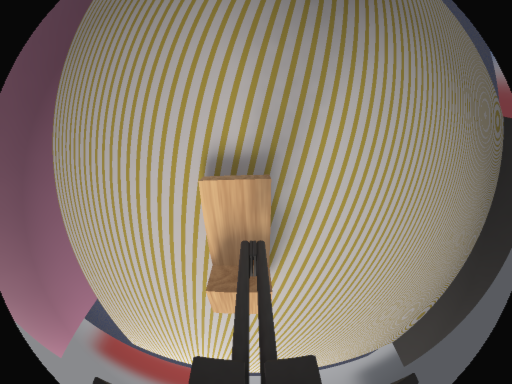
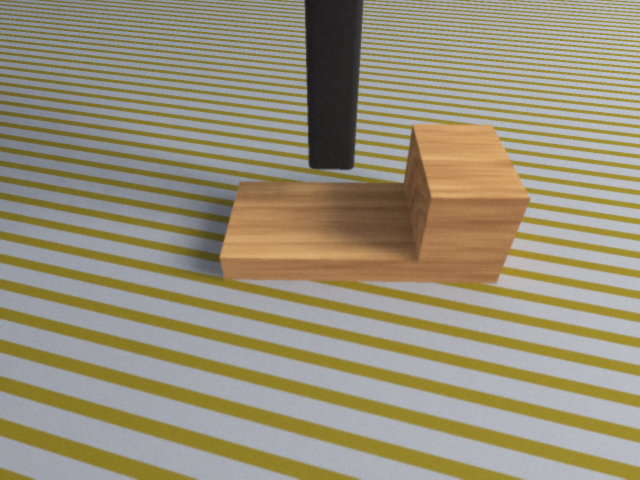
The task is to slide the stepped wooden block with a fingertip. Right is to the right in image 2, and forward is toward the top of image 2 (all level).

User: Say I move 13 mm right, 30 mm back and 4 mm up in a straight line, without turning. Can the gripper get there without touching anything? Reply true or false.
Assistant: true
